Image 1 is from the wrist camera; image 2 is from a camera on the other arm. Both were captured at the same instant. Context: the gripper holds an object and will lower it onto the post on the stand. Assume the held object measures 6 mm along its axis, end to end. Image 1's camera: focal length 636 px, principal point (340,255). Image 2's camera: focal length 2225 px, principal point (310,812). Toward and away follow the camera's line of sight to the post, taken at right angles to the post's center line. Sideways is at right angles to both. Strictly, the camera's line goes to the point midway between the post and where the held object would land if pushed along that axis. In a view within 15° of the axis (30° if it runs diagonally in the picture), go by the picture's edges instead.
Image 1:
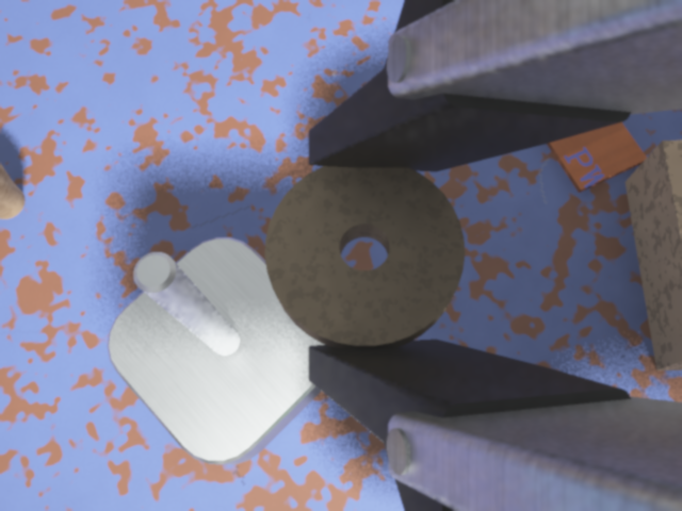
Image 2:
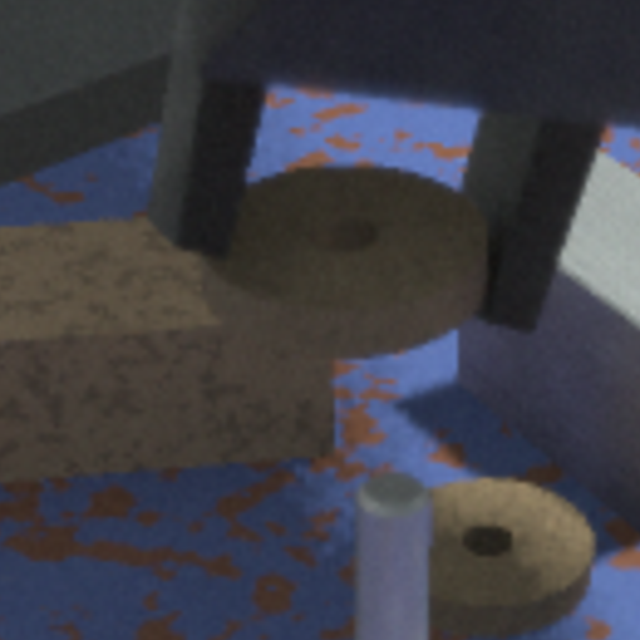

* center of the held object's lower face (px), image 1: (364,259)
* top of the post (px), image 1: (153,270)
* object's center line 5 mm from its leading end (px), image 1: (364,249)
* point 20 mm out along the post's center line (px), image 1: (109,227)
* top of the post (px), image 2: (393,488)
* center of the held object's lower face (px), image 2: (344,283)
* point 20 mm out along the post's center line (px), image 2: (394,313)
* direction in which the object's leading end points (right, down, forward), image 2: [0.02, 0.72, 0.69]
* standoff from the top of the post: 2 mm
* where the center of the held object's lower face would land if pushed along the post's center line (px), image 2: (344,300)
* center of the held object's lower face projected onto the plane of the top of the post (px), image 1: (364,263)

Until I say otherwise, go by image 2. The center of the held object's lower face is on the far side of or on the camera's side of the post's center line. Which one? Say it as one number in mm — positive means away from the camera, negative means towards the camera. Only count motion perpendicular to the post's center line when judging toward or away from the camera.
36
